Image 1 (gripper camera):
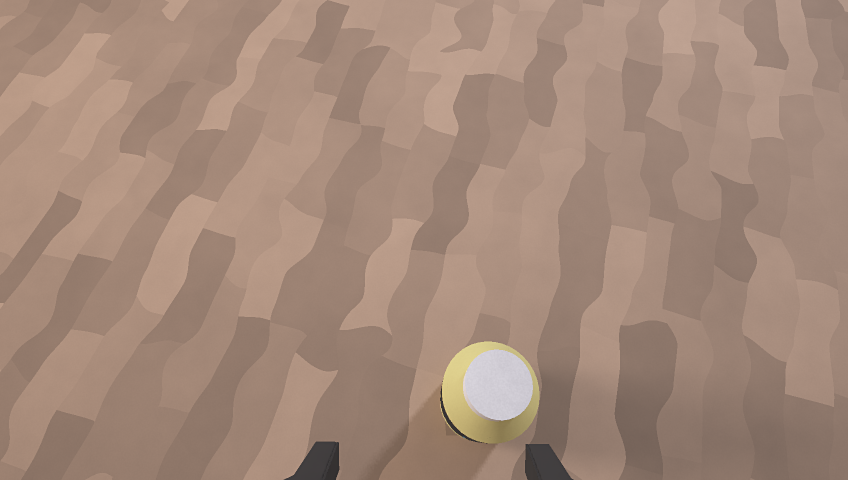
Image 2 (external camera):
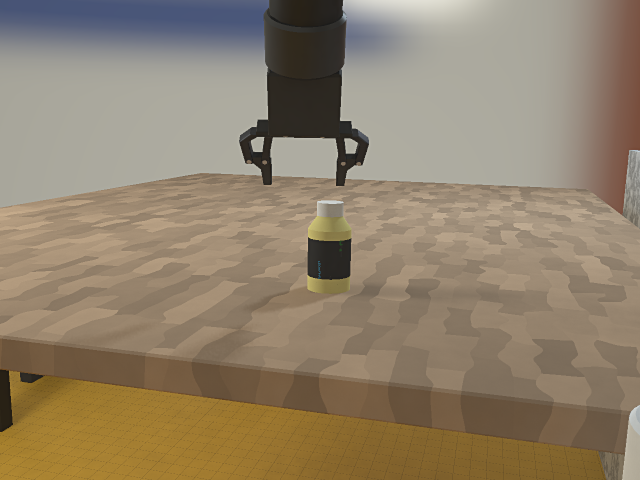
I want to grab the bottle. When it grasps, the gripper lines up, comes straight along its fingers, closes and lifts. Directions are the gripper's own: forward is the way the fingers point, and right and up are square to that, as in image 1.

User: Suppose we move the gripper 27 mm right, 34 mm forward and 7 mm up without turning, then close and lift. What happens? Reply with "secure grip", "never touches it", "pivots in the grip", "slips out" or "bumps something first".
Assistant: secure grip

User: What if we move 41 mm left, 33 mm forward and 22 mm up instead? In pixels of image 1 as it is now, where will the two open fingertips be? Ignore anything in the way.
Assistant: (255, 359) and (409, 360)

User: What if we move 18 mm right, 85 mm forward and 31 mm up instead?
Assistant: (406, 305) and (527, 306)

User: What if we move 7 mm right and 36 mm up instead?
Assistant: (357, 354) and (548, 356)

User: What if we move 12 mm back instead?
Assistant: (331, 477) and (532, 479)

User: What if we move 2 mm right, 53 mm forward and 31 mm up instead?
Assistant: (365, 323) and (505, 324)

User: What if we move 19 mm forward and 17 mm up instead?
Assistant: (348, 384) and (516, 386)

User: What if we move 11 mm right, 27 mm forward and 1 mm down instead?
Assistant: (379, 418) and (537, 420)
